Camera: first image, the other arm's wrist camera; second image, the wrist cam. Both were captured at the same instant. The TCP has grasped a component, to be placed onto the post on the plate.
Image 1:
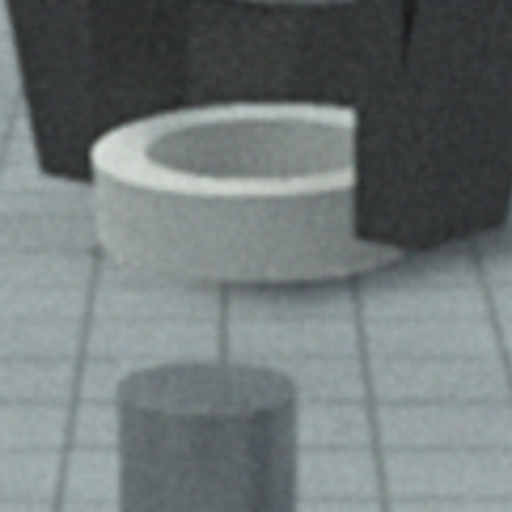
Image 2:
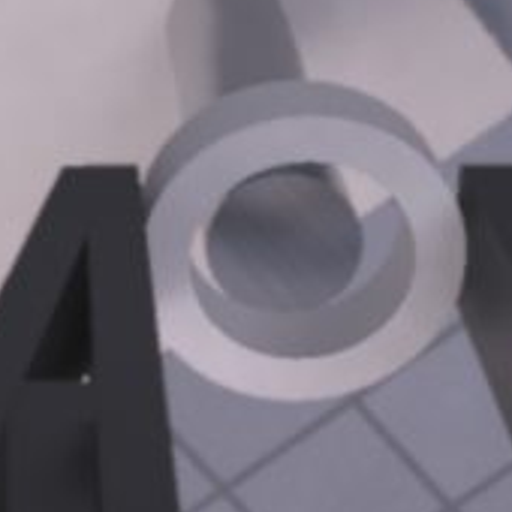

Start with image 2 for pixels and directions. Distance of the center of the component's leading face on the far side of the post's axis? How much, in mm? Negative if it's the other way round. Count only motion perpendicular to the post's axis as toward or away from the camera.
-6

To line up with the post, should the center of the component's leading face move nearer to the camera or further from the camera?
Further

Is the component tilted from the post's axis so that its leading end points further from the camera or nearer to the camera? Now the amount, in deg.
Nearer, 3°
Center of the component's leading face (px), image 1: x=262, y=232
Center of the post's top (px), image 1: x=207, y=387
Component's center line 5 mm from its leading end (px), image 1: x=260, y=152
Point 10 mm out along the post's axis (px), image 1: x=206, y=223
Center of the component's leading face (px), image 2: x=291, y=218
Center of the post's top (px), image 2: x=284, y=246
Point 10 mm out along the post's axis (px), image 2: x=303, y=321
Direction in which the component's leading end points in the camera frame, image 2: [0.00, -0.33, 0.94]
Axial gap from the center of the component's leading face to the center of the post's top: 8 mm
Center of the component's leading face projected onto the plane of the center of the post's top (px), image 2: x=275, y=163
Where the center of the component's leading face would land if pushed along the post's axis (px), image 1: x=262, y=362
